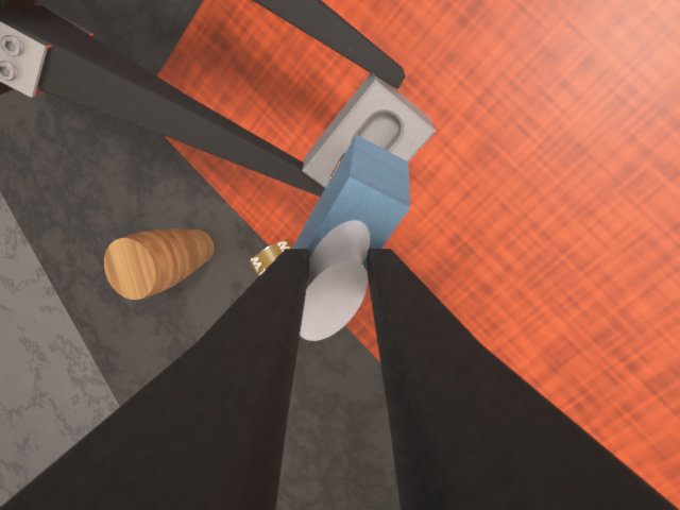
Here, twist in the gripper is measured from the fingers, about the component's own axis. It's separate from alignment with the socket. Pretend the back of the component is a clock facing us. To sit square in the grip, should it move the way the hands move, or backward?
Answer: It should move backward, 27°.

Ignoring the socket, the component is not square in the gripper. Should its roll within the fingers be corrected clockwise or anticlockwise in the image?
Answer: Anticlockwise

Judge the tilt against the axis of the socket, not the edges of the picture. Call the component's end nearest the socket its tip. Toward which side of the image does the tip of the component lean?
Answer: Right

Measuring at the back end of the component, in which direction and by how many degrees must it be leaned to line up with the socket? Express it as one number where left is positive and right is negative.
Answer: -4°

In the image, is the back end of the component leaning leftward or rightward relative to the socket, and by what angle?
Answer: Leftward, 4°

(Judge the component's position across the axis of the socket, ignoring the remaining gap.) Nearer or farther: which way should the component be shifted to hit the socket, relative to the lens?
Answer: Nearer

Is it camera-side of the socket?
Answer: No.

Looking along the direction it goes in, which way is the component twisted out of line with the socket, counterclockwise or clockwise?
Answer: It's twisted 11° counterclockwise out of line.

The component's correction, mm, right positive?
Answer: 9.4 mm

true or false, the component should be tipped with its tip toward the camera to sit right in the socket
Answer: false

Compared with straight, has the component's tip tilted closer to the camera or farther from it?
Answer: Closer to the camera.
